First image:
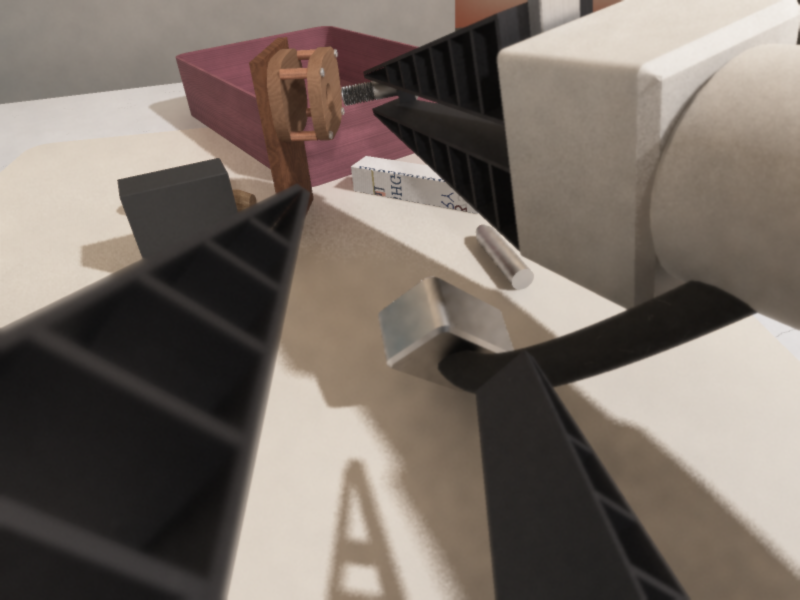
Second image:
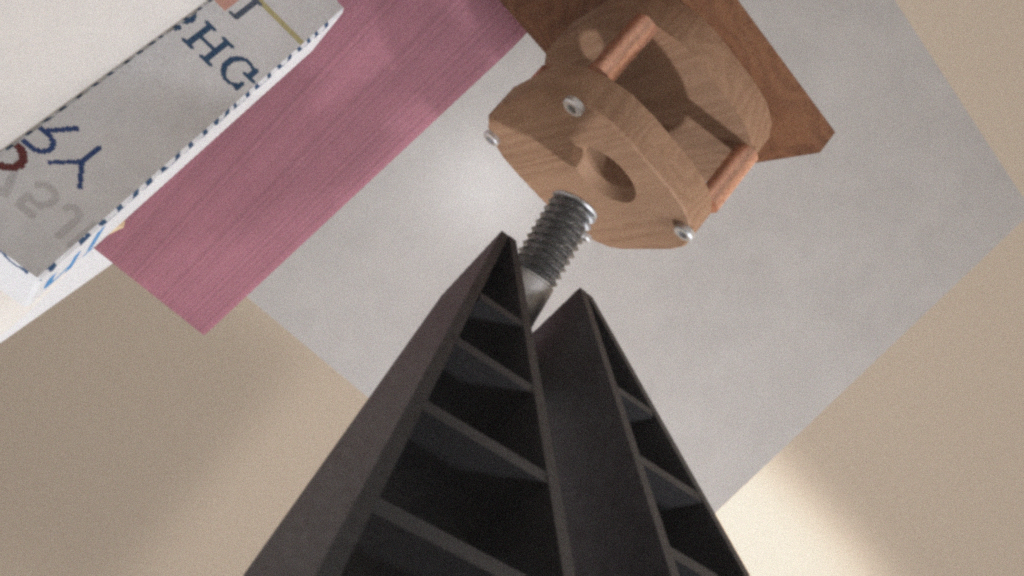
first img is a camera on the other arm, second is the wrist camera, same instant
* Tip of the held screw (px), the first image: (343, 96)
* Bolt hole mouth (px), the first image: (329, 98)
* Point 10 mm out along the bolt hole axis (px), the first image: (348, 97)
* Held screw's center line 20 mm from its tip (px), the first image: (380, 89)
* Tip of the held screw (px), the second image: (575, 203)
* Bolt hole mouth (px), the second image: (603, 174)
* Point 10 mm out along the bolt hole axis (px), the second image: (571, 212)
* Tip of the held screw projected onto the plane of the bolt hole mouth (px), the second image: (599, 176)
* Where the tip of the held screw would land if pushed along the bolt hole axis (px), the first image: (329, 97)
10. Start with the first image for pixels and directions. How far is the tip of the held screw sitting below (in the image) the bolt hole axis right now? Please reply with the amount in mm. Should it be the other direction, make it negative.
-0.6
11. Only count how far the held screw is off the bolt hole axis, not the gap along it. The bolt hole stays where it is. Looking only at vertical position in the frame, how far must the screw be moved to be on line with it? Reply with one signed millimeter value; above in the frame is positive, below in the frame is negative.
-0.6 mm
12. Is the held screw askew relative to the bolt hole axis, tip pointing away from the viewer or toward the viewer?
Away
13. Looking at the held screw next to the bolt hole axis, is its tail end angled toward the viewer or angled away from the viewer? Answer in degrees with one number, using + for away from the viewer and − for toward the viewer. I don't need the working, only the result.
-3
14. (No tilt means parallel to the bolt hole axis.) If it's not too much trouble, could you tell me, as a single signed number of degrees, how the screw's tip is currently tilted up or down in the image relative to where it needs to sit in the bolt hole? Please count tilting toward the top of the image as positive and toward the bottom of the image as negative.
-9°
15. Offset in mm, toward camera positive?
-1.6 mm
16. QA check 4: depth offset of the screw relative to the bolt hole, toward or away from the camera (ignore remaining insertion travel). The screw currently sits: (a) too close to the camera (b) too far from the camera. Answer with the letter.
b
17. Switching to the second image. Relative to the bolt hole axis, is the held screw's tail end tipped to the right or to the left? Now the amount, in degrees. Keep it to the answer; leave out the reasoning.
Right, 8°
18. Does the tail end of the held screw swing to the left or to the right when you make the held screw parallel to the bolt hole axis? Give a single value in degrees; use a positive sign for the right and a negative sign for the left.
-8
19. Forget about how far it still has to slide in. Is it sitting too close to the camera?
No
